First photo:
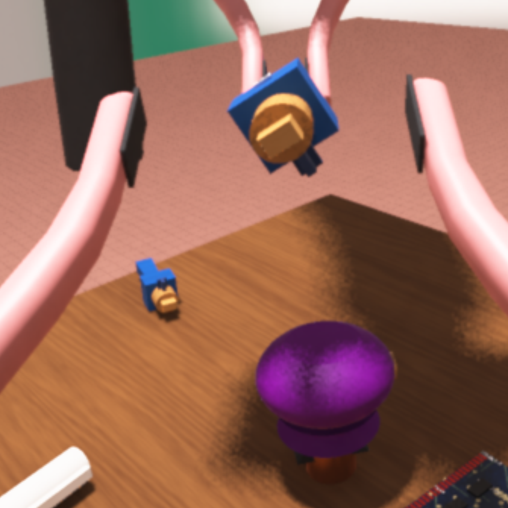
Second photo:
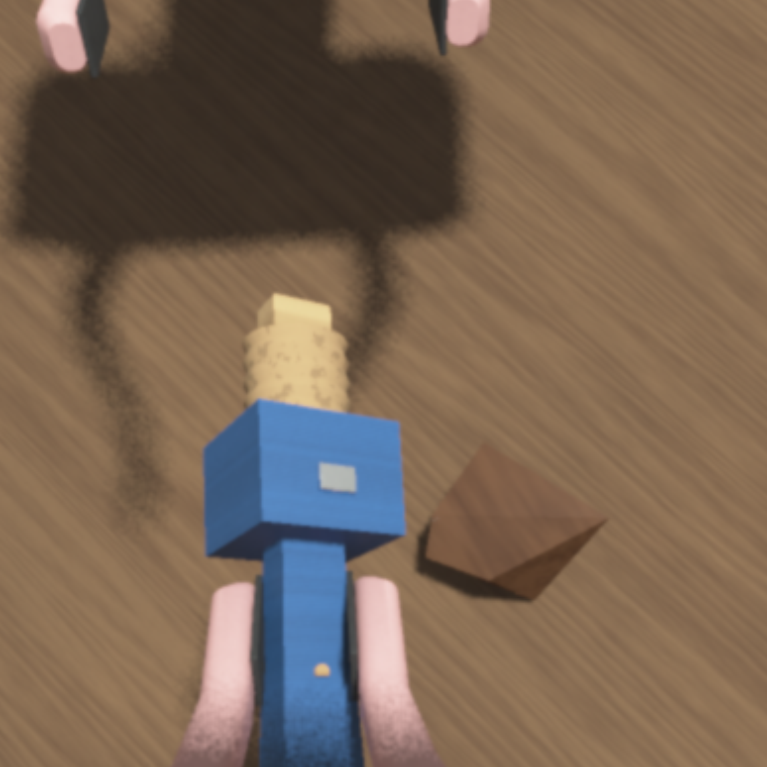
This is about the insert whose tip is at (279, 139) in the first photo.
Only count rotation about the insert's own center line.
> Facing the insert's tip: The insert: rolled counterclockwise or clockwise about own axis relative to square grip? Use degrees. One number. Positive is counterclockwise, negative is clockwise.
29.3
